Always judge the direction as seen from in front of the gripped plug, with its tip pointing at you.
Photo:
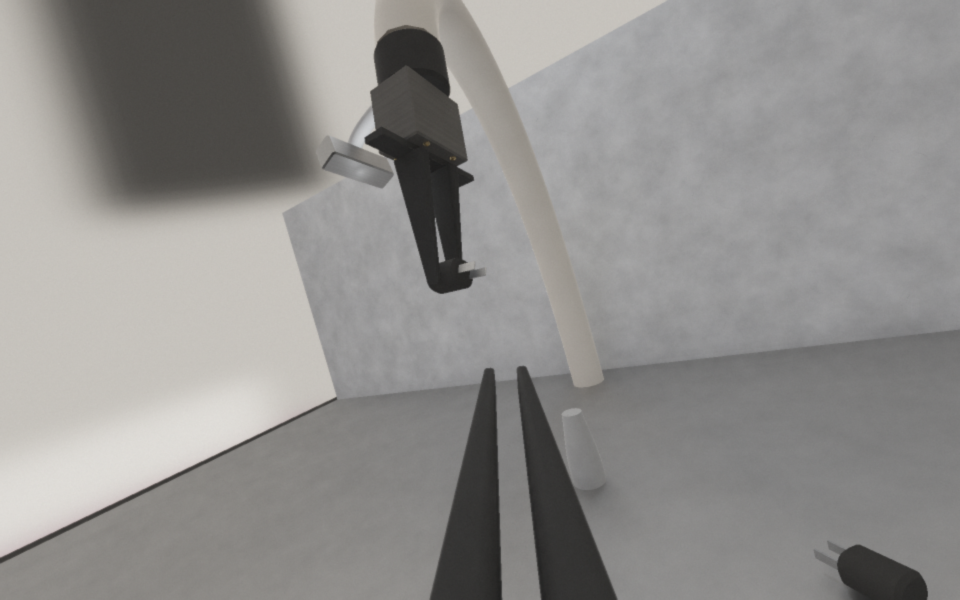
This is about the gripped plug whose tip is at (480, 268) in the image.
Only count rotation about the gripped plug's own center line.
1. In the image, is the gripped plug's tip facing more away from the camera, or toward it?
toward
